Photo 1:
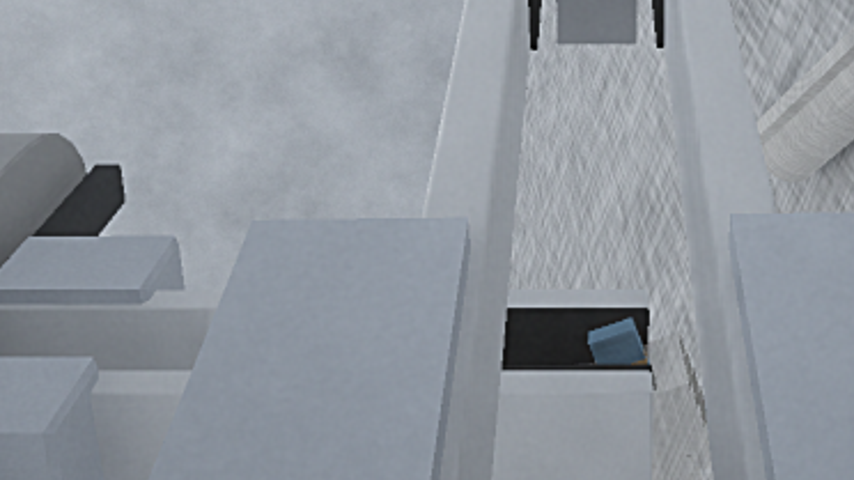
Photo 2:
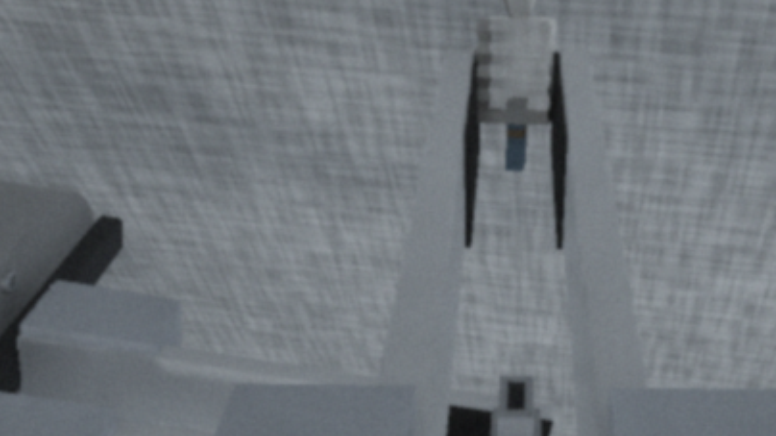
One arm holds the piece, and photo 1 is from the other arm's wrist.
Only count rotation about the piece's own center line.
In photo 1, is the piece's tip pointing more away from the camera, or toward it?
toward

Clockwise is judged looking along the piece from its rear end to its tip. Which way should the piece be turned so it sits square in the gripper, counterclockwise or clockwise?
counterclockwise
